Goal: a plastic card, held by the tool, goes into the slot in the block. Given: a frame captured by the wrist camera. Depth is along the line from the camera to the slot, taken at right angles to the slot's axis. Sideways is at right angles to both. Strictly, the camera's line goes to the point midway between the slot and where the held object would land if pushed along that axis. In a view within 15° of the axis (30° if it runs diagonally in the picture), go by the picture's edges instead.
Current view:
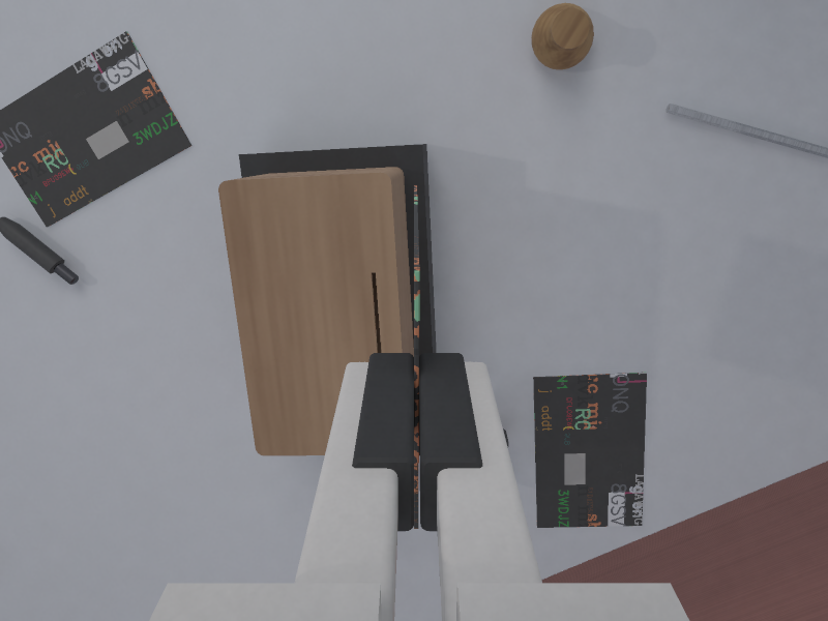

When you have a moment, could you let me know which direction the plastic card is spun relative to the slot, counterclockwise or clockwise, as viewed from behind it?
Clockwise
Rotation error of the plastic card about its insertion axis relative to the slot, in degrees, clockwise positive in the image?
+3.3
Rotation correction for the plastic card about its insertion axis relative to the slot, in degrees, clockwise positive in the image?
-3.3
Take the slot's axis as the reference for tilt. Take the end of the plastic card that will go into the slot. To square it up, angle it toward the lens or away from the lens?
Away from the lens
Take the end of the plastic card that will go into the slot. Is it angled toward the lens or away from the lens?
Toward the lens
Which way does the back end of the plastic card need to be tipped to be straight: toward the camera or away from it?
The back end needs to be tipped toward the camera.
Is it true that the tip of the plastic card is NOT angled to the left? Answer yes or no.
no
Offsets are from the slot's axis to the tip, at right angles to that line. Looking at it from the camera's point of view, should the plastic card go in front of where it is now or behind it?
behind
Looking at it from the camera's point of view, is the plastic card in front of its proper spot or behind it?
front
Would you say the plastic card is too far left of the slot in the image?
No
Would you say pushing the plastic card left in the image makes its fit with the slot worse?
No
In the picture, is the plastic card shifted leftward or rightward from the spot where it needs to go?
It's shifted rightward.
